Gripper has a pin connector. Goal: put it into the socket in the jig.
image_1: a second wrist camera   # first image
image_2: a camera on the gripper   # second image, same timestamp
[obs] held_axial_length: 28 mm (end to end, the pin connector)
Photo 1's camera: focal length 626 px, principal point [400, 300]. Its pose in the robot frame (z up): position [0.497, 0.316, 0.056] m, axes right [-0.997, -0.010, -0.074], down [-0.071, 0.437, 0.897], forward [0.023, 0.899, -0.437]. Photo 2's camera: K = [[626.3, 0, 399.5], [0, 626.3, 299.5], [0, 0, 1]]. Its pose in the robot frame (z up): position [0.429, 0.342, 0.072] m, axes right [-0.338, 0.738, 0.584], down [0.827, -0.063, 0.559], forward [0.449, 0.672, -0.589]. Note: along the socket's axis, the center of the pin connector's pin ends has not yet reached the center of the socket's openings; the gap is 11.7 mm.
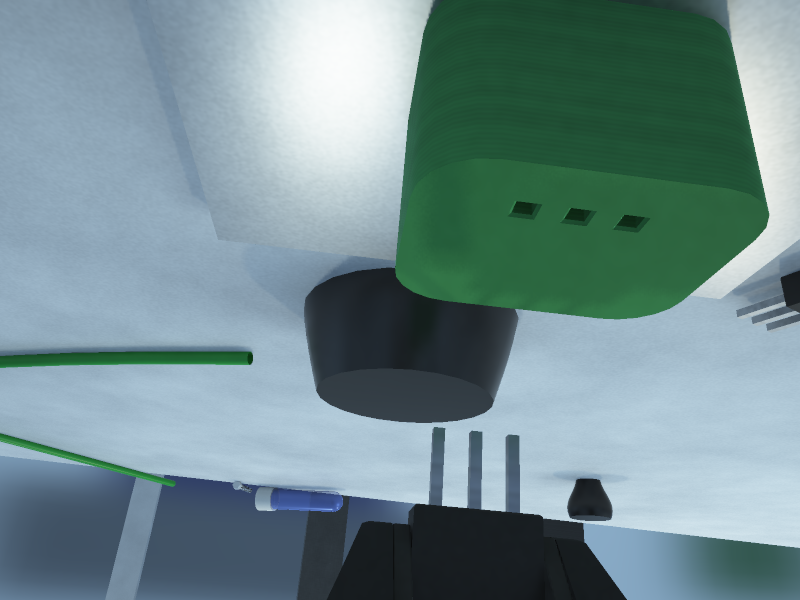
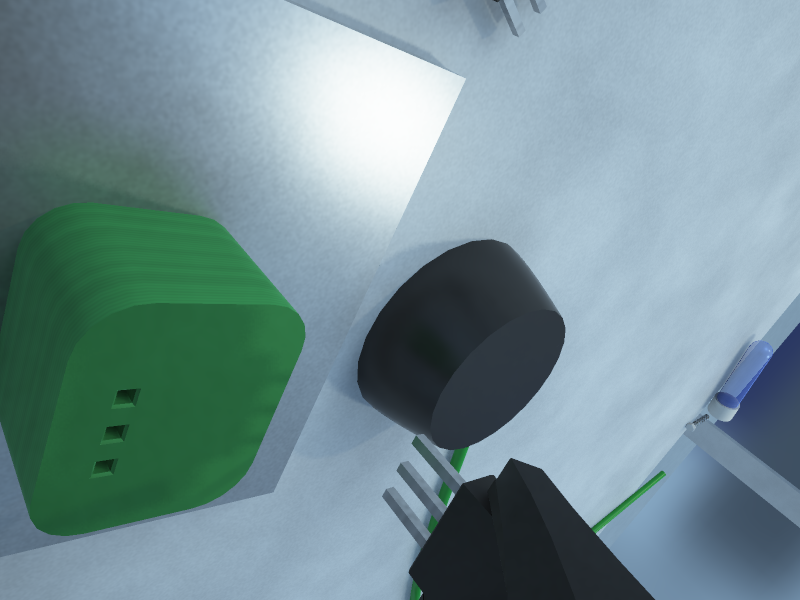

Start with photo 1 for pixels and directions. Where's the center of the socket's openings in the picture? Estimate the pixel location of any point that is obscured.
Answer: [578, 217]
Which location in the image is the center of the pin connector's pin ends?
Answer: [475, 432]
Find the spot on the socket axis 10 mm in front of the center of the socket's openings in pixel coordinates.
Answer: [583, 314]
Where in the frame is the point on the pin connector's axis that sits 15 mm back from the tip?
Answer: [473, 550]
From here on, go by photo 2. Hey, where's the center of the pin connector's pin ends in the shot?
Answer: [402, 465]
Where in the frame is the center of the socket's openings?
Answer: [114, 434]
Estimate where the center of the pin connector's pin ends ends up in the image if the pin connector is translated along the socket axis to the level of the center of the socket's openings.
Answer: [356, 410]
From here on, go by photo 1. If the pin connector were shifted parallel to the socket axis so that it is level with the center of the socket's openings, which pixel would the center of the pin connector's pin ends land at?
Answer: [477, 352]
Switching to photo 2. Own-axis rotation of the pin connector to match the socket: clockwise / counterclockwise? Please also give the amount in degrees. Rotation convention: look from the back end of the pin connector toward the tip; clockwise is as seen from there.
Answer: 0°
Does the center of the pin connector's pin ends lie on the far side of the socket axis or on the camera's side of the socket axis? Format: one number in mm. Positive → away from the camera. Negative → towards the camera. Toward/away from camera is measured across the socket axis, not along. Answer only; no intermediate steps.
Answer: +25
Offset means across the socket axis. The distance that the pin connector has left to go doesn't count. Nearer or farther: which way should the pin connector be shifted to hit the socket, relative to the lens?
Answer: Nearer
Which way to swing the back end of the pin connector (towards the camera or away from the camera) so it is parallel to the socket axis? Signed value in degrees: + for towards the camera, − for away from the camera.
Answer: 0
